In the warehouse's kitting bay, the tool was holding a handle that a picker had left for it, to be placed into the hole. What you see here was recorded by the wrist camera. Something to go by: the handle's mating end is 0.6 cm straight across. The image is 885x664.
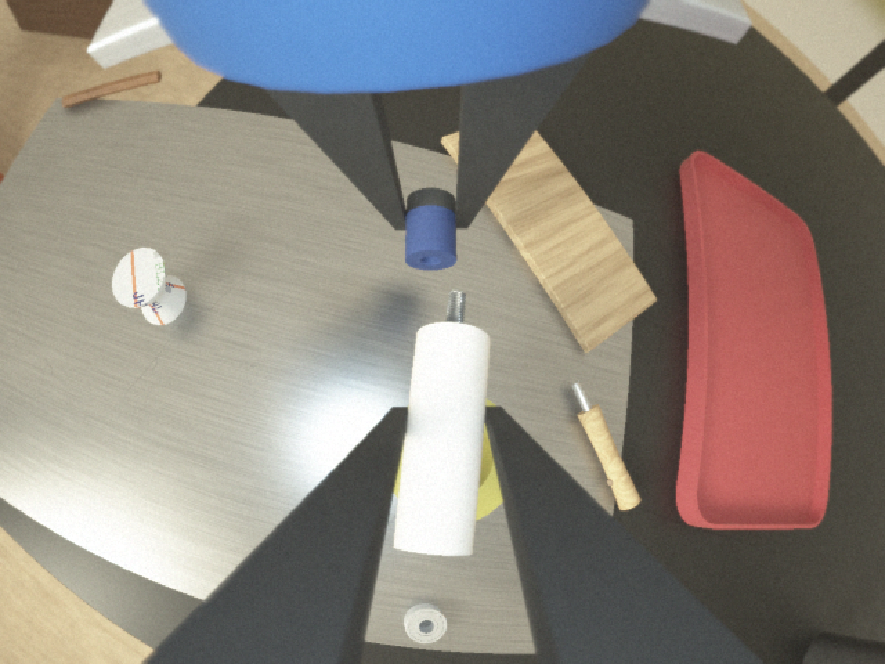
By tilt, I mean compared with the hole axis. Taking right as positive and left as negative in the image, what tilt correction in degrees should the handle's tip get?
-5.9°
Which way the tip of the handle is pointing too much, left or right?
It points too much to the right.
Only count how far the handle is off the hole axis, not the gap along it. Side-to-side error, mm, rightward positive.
8.9 mm
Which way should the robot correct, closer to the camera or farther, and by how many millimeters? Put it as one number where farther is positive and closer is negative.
+4.4 mm
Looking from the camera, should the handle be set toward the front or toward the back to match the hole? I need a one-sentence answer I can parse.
It should be set toward the back.
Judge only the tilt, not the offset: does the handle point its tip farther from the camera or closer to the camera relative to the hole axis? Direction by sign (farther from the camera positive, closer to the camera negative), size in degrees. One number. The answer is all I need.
10.9
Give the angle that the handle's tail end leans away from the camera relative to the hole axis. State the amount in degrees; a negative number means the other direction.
-10.9
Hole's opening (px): (430, 260)
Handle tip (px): (457, 293)
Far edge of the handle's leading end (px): (457, 298)
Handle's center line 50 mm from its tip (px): (443, 446)
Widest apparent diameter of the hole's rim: 18 px
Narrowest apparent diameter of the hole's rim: 7 px
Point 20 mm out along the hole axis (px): (430, 315)
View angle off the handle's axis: 60.2°
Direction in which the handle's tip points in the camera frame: [0.09, -0.91, 0.41]
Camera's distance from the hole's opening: 14.9 cm
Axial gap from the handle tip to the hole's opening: 1.39 cm
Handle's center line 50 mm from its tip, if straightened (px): (460, 449)
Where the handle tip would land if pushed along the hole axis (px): (456, 255)
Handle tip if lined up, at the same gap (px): (430, 298)
